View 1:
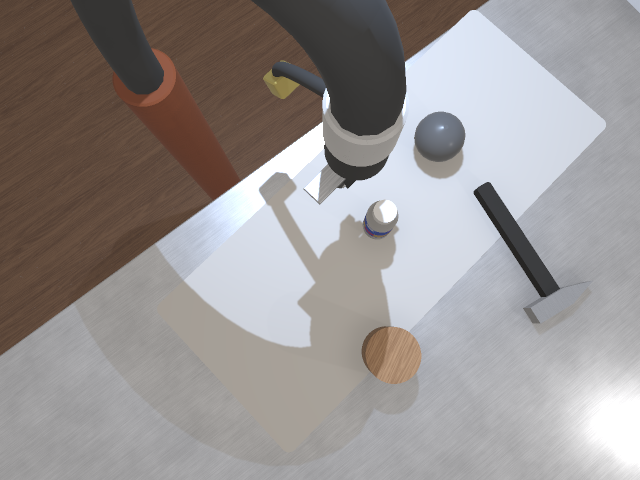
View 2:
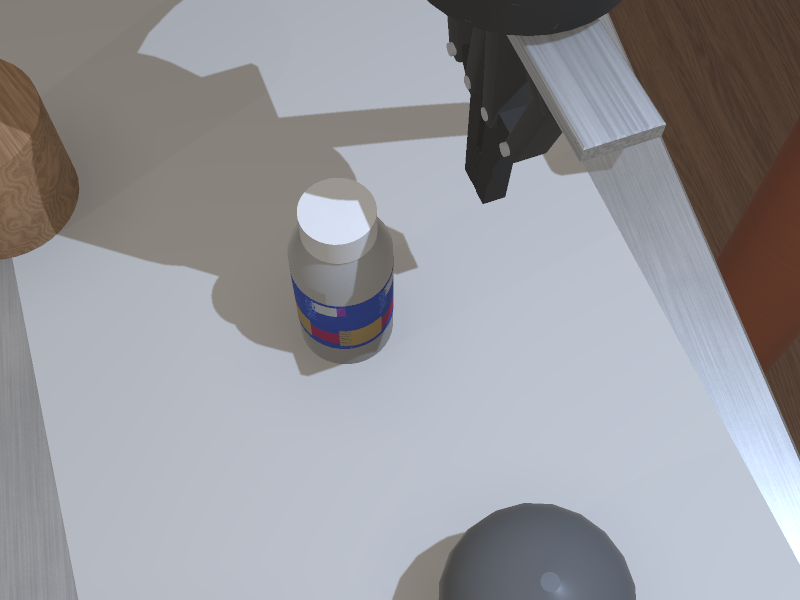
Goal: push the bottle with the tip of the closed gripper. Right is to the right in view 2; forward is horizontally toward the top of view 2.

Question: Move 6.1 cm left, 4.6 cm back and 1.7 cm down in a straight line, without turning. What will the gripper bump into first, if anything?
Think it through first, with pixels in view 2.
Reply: Path of the gripper's tip: (485, 182) to (317, 313)
Height above the table: 7.4 cm to 5.7 cm
After 3.8 cm, a finger hits the bottle at (383, 232).
Answer: The bottle
